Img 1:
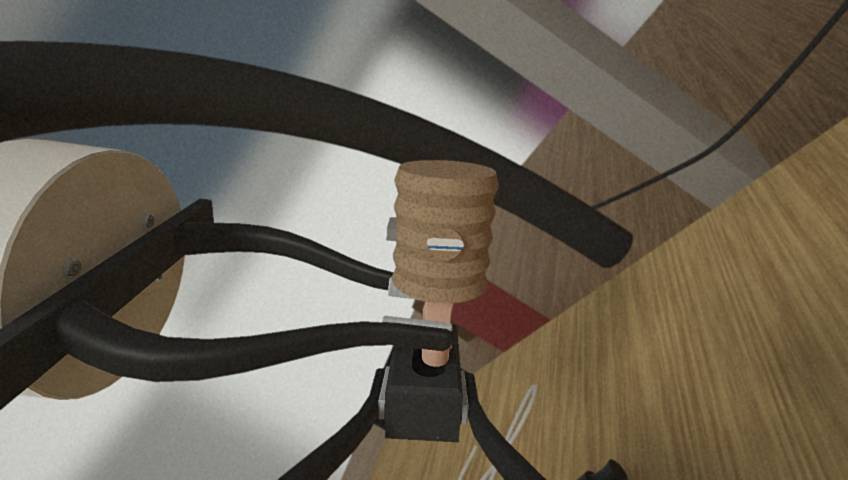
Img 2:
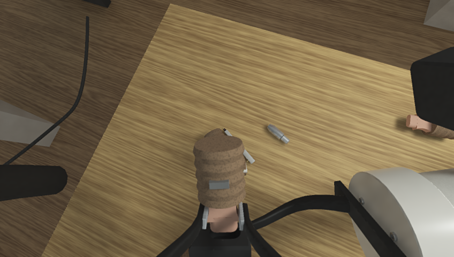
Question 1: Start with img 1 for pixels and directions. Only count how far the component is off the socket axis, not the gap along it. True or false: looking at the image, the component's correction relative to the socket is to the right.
False
